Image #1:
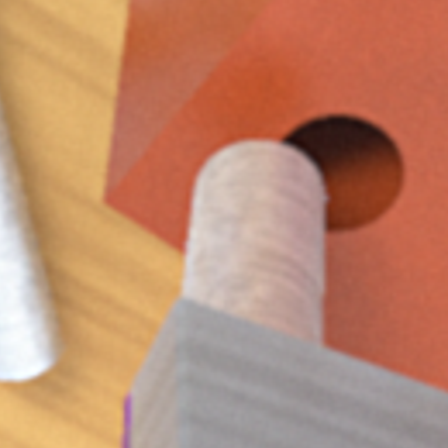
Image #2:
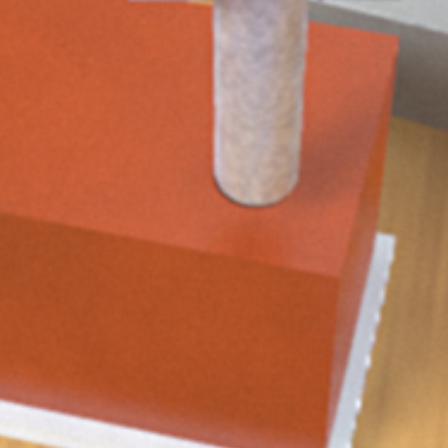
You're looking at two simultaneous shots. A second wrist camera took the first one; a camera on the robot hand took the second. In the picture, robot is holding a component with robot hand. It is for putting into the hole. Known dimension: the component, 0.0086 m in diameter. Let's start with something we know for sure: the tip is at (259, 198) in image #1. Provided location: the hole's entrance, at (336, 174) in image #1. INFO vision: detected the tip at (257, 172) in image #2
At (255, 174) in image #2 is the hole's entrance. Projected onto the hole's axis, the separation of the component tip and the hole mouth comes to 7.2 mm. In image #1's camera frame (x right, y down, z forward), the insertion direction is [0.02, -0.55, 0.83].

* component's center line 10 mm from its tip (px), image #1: (253, 278)
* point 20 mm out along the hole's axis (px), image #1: (346, 335)
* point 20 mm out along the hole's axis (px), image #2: (256, 44)
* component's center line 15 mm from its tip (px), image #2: (259, 74)
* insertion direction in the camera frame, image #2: [-0.01, 0.63, 0.78]
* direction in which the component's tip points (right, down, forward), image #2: [-0.02, 0.60, 0.80]
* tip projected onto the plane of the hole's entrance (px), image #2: (256, 215)
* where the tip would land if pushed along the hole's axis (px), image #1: (259, 145)
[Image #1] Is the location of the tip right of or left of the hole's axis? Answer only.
left
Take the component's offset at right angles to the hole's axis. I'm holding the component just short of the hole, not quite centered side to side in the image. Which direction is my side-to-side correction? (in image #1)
Rightward.
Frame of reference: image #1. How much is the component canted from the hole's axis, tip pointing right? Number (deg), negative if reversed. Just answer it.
2
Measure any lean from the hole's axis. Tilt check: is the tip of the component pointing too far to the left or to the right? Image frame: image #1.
right
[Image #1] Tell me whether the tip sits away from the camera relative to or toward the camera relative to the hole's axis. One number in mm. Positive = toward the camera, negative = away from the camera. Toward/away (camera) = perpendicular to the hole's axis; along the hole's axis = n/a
2
